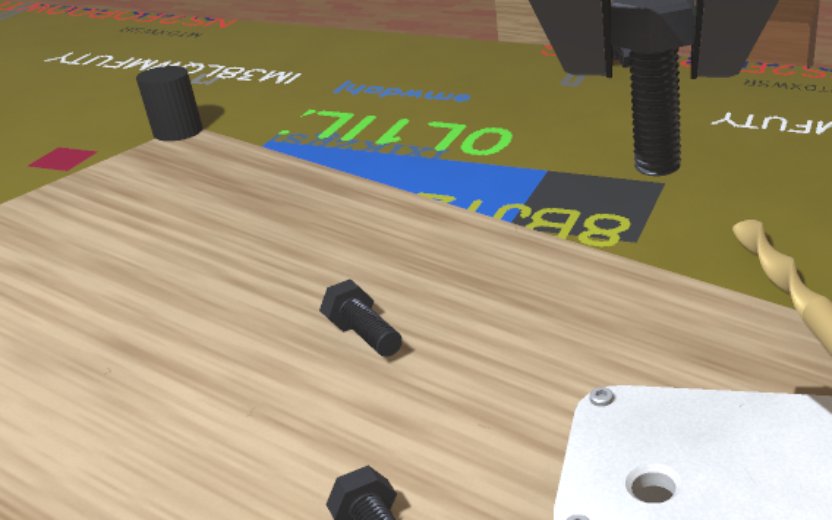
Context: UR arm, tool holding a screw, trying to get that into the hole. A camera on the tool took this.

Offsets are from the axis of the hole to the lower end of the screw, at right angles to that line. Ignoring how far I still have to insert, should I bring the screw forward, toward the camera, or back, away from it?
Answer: I should bring it forward.
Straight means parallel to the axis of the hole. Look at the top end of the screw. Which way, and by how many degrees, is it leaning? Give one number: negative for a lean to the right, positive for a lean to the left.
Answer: +2.3°
